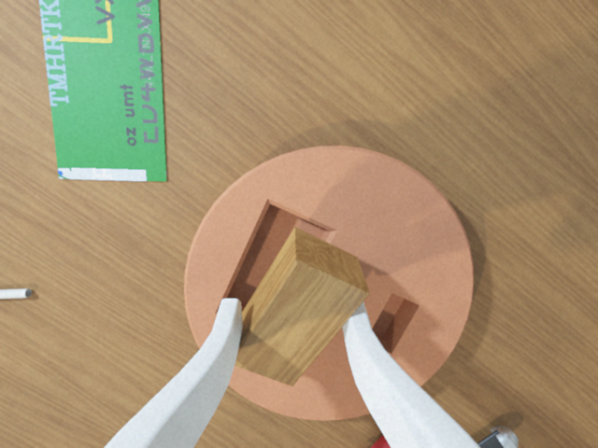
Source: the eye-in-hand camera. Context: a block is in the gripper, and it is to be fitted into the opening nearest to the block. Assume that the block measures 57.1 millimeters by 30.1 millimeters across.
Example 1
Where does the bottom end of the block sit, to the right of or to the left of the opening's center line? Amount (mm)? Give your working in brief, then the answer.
Leading end at [293, 288], opening at [274, 272]
Gap along the axis ≈ 9.8 mm
Pushed straight in, it lands at [293, 281]
Its miss has a component of 18.3 px to the right
Scale that way ≈ 2.07 px/mm
Offset = 18.3 / 2.07 = 8.8 mm
Answer: right, 8.8 mm
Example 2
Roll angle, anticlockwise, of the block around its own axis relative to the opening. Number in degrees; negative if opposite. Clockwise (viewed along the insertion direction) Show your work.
Across its leading end, its midline runs from [266, 276] to [320, 300]
Matched to the opening, that would run from [265, 278] to [321, 299]
So it's rolled about 3° clockwise
Answer: -3
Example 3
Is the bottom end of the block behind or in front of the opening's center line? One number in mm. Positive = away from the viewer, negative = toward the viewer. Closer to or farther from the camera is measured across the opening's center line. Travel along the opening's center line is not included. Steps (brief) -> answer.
Leading end at [293, 288], opening at [274, 272]
Gap along the axis ≈ 9.8 mm
Pushed straight in, it lands at [293, 281]
Its miss has a component of 8.4 px away from the viewer
Scale that way ≈ 1.97 px/mm
Offset = 8.4 / 1.97 = 4.3 mm
Answer: 4.3
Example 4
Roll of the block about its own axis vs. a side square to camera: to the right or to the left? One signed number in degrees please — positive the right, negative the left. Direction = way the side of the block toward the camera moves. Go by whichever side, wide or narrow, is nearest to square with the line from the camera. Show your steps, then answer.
Across its leading end, its midline runs from [266, 276] to [320, 300]
Square to the camera, that would run from [262, 289] to [324, 288]
So it's rolled about 29° to the right
Answer: 29
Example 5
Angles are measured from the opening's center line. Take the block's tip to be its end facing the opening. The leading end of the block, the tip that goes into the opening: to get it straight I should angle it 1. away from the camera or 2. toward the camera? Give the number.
1
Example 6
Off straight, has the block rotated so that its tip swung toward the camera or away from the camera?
Toward the camera
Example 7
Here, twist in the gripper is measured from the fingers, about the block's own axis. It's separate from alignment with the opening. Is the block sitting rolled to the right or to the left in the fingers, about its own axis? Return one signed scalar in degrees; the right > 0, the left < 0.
29
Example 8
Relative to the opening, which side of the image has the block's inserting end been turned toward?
Right
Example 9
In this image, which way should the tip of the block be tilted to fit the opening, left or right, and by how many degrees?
Left, 2 degrees
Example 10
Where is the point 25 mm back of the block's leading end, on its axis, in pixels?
[294, 330]
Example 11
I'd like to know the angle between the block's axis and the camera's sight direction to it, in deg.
38 degrees
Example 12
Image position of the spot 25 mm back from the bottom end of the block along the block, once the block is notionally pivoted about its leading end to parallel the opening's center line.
[296, 314]
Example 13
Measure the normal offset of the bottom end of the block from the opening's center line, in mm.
9.8 mm
